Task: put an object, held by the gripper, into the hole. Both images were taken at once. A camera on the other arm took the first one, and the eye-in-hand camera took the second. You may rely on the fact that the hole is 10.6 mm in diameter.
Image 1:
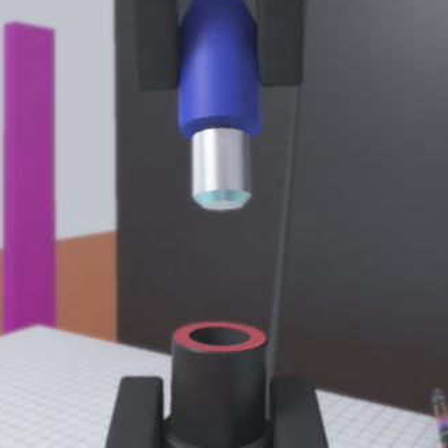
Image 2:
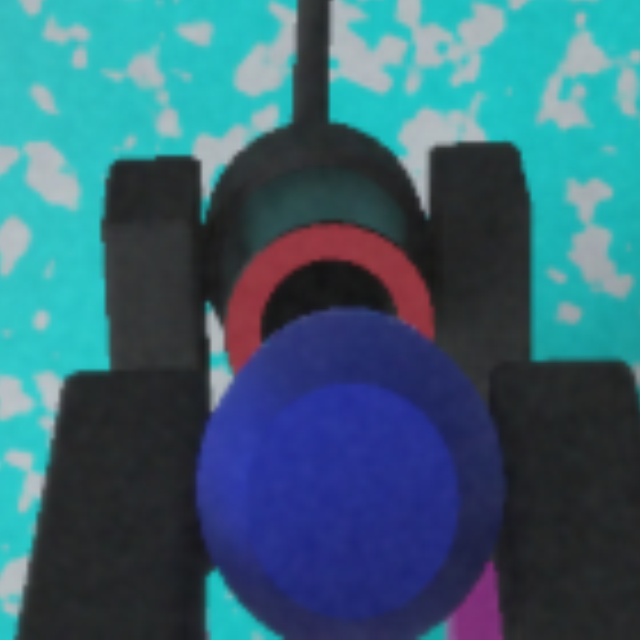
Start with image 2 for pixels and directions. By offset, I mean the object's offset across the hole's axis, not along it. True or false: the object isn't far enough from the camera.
True

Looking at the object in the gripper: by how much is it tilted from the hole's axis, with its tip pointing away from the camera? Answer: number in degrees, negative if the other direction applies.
+18
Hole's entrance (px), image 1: [219, 335]
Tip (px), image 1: [222, 205]
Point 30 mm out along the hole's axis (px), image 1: [224, 160]
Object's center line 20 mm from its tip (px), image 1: [219, 99]
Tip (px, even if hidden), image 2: [347, 426]
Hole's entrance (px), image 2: [330, 329]
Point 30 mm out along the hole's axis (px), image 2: [358, 507]
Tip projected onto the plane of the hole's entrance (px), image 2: [328, 306]
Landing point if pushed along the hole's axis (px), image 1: [219, 332]

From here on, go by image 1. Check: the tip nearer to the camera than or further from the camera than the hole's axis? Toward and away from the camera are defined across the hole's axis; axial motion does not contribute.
Further

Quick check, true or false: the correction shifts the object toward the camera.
True
